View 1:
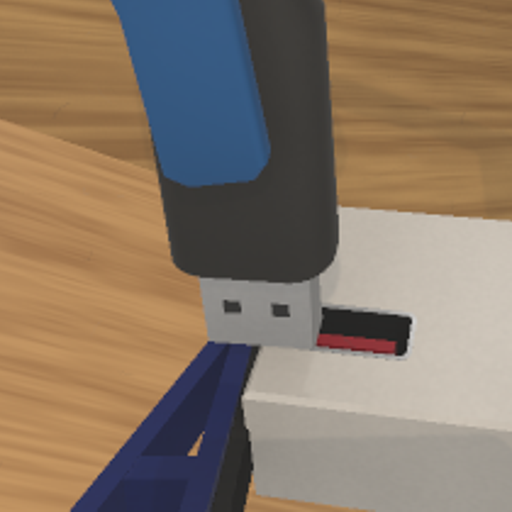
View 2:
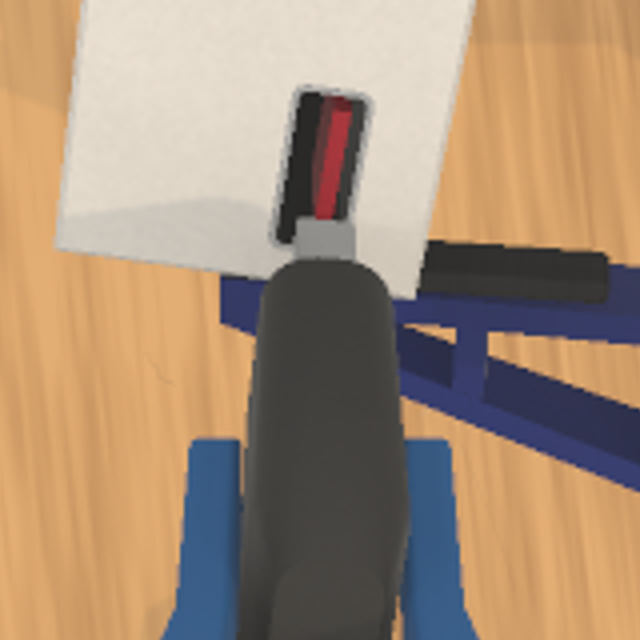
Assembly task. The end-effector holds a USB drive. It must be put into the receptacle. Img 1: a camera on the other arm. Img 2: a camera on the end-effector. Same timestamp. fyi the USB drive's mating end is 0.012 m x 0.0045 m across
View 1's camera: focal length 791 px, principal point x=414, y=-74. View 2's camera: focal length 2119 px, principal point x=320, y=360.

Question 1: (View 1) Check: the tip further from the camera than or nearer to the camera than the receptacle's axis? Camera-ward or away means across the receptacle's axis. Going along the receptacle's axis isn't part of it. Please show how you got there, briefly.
View 1: tip at x=266, y=329, receptacle at x=353, y=330
View 2: tip at x=317, y=288, receptacle at x=320, y=172
Let g be the gap along the axis, d the offset away from view 1's camera, and s the offset to the right in view 1
s ≈ -9.6 mm
In view 1 it looks 1.1 mm out along the axis: 0.65 g + 0.76 d + 0.06 s = 1.1
In view 2 it looks -0.6 mm across the axis (right is positive): -0.99 d - 0.15 s = -0.6
Solving: g = 0.2 mm, d = 2.1 mm
=> further

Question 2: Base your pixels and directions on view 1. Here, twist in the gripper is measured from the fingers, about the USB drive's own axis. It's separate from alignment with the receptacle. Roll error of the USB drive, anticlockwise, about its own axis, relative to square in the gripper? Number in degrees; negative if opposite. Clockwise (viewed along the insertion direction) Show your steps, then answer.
Across its tip, its midline runs from x=214, y=325 to x=319, y=333
Square in the fingers, that would run from x=212, y=331 to x=320, y=328
So it's rolled about 7° clockwise
=> -7

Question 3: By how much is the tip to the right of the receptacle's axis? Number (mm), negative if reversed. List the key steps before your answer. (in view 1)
Tip at x=266, y=329, receptacle at x=353, y=330
Gap along the axis ≈ 0.2 mm
Pushed straight in, it lands at x=266, y=330
Its miss has a component of 86.9 px to the left
Scale that way ≈ 9.09 px/mm
Offset = 86.9 / 9.09 = 9.6 mm
=> -9.6

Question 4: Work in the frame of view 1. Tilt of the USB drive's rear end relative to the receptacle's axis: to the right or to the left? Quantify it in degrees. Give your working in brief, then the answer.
Tip at x=266, y=329
10 mm back along its center line: x=258, y=261
If it were straight, that would be at x=257, y=262
The difference has a component of 0.6 px to the right
At about 9.59 px/mm, that's 0.6 / 9.59 = 0.1 mm
Its rear end leans asin(0.1 / 10) = 1° that way, so its tip points to the left
=> right, 1°

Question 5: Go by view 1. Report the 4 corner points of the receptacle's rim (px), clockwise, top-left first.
x=304, y=305, x=412, y=316, x=406, y=356, x=292, y=344

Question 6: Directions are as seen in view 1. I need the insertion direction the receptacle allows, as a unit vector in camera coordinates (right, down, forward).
[0.02, 0.92, 0.39]

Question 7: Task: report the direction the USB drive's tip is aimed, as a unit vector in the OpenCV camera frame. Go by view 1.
[0.01, 0.92, 0.38]

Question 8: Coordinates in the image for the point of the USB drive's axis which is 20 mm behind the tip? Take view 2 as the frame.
x=319, y=416

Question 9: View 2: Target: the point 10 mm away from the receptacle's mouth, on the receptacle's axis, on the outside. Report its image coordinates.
x=322, y=228

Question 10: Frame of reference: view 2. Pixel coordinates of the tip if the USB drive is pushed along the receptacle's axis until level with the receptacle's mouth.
x=317, y=287
